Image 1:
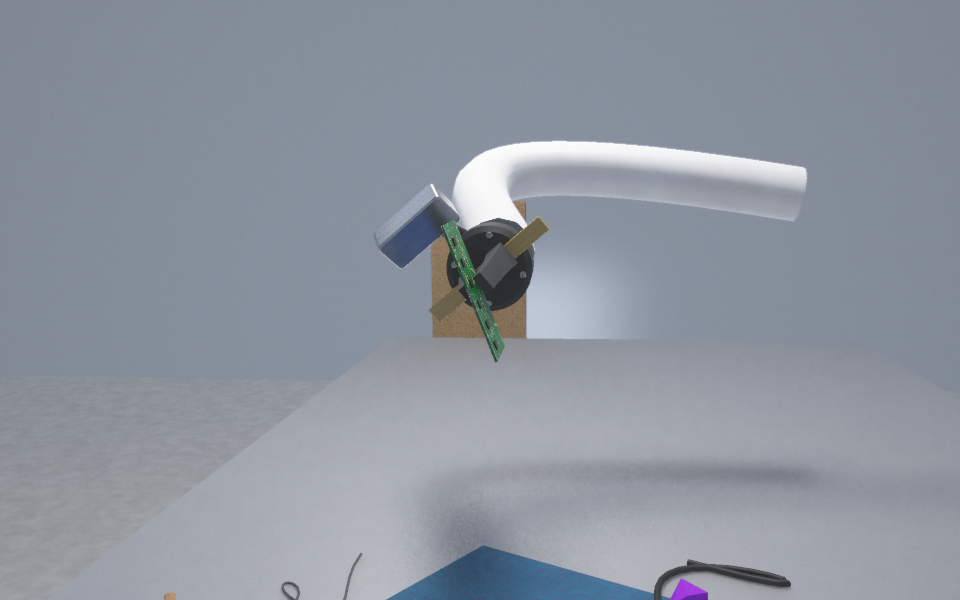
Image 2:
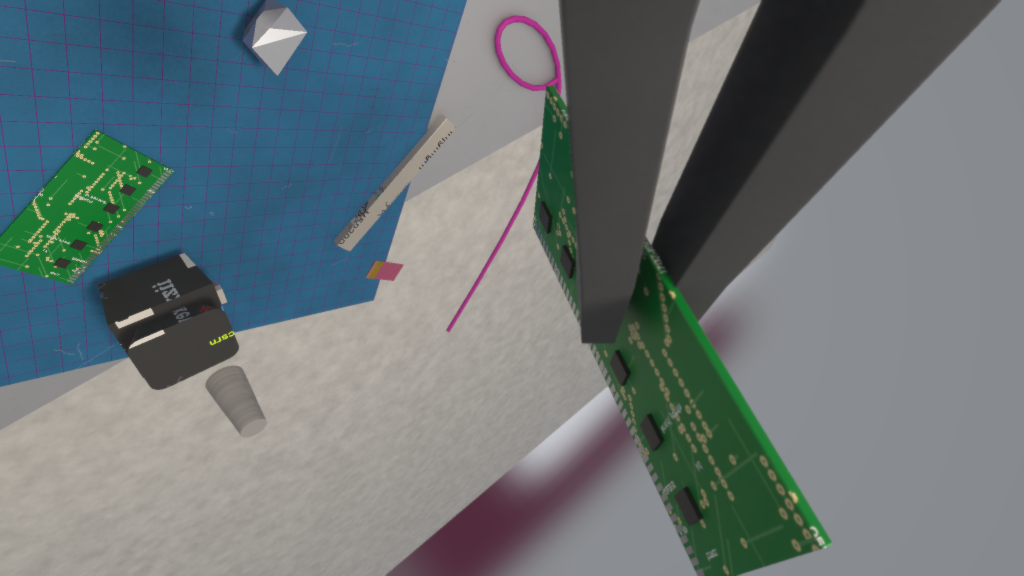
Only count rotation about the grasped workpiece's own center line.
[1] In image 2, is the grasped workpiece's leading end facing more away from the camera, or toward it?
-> away

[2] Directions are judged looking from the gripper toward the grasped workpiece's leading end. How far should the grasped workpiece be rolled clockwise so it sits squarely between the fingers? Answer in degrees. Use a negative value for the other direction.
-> 19
